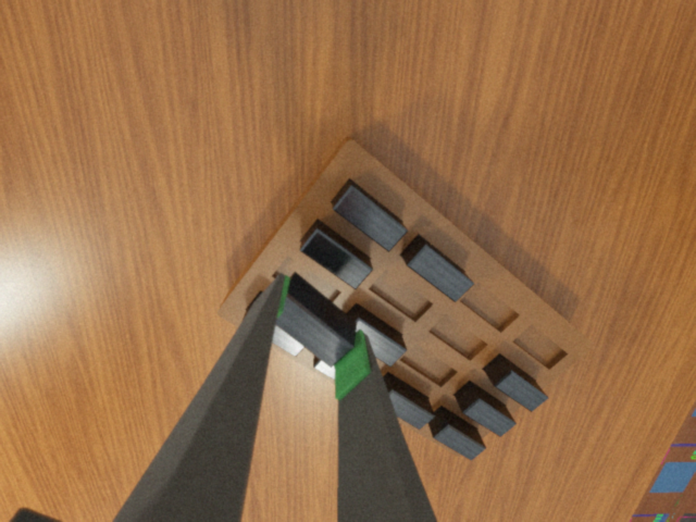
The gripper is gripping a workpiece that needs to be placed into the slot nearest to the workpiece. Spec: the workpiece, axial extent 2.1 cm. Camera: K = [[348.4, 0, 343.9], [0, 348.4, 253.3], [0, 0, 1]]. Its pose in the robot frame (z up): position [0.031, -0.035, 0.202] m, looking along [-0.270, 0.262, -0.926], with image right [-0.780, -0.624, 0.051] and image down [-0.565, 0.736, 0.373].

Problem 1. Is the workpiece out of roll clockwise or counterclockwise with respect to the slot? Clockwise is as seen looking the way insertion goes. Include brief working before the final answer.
Across its leading end, its midline runs from (287, 282) to (345, 330)
Matched to the slot, that would run from (286, 283) to (346, 328)
So it's rolled about 3° clockwise
So: Clockwise
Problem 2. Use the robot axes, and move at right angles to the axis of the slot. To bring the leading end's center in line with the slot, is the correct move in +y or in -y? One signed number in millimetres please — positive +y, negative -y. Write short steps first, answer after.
Move right ≈ -5.7 mm, along [-0.84, -0.54, 0.00]
Move away from the camera ≈ 9.6 mm, along [-0.54, 0.84, 0.00]
y: -5.7 × -0.54 + 9.6 × 0.84 = 11.1 mm
So: 11.1
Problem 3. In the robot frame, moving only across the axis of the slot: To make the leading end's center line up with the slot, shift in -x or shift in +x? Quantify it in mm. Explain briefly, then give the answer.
Move right ≈ -5.7 mm, along [-0.84, -0.54, 0.00]
Move away from the camera ≈ 9.6 mm, along [-0.54, 0.84, 0.00]
x: -5.7 × -0.84 + 9.6 × -0.54 = -0.4 mm
So: -x, 0.4 mm
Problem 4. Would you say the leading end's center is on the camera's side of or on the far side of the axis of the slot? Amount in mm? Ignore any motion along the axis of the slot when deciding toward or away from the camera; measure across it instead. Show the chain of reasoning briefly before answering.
Leading end at (316, 306), slot at (307, 284)
Gap along the axis ≈ 40.0 mm
Pushed straight in, it lands at (318, 269)
Its miss has a component of 15.5 px towards the camera
Scale that way ≈ 1.61 px/mm
Offset = 15.5 / 1.61 = 9.6 mm
So: Camera's side, 9.6 mm
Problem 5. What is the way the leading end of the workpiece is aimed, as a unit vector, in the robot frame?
[-0.13, -0.07, -0.99]
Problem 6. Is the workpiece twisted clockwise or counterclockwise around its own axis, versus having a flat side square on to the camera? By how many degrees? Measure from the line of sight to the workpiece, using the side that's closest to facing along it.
Clockwise, 23 degrees
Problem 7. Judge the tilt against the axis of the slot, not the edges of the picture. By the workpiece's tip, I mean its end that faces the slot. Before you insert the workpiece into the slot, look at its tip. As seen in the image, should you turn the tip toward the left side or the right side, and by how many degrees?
The left side, 8 degrees
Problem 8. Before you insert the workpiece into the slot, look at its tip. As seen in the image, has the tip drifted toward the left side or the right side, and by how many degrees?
The right side, 8 degrees
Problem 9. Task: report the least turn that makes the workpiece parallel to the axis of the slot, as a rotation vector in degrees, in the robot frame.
[4, -8, 0]
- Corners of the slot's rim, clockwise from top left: (287, 255), (341, 292), (324, 311), (271, 276)
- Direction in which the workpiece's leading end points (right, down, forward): [0.09, -0.34, 0.93]
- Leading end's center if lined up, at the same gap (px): (302, 324)
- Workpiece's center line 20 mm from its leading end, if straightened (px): (315, 332)
